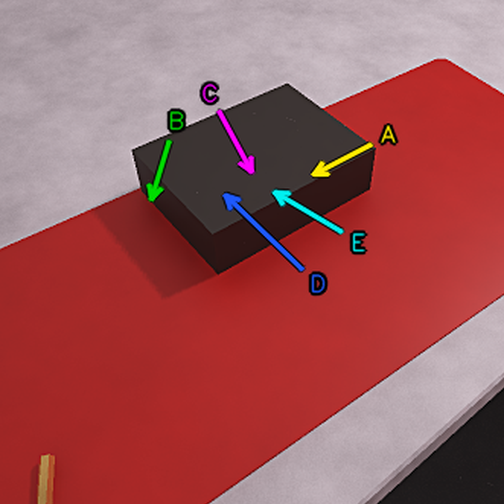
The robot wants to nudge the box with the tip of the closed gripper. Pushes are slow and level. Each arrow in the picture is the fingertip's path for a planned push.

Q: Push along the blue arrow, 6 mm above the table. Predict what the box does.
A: It slides, and turns clockwise by about 35° (seen from above).
